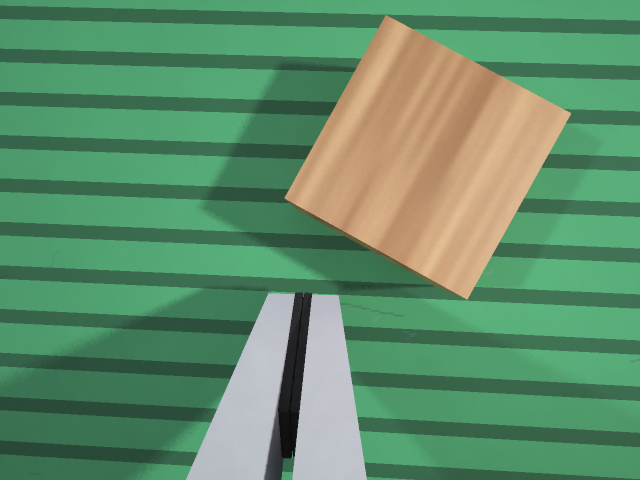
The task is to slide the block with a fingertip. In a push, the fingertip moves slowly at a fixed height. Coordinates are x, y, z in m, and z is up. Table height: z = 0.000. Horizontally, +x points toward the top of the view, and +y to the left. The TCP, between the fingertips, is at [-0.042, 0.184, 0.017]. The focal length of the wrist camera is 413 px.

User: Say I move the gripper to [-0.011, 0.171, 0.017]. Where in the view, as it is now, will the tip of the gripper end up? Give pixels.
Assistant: [351, 197]

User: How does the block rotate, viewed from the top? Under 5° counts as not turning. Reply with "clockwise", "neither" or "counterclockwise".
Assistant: clockwise
